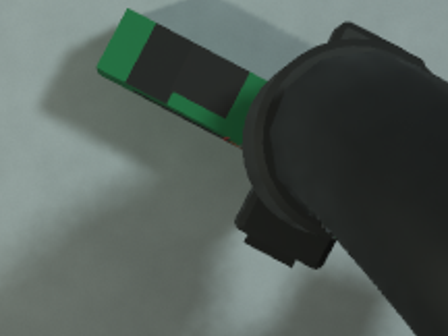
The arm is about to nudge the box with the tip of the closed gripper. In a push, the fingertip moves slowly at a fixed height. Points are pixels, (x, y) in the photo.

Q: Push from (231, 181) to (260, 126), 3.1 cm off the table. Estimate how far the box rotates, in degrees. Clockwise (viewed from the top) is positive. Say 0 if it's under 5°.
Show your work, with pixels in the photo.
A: In the photo, it goes mostly up.
The center of mass is at (191, 83).
The push's line passes right of the center of mass.
Pushing up, right of the center of mass, turns it counterclockwise.
Answer: -25
